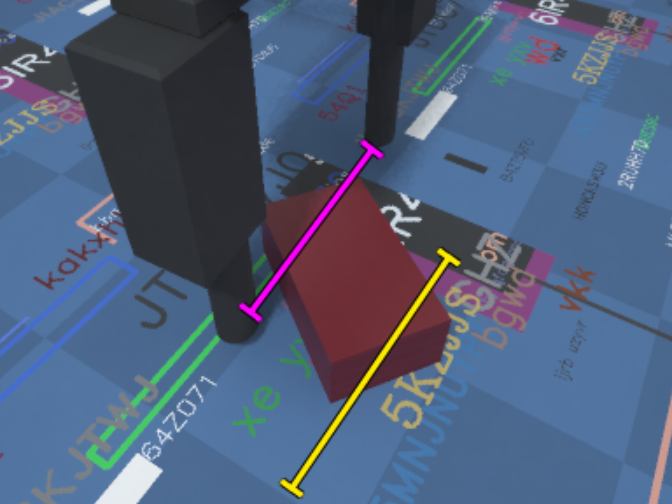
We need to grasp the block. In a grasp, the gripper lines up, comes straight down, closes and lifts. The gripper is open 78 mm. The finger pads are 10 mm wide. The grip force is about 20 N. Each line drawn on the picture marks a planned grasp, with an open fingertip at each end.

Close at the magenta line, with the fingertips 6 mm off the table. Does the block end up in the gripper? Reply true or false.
false
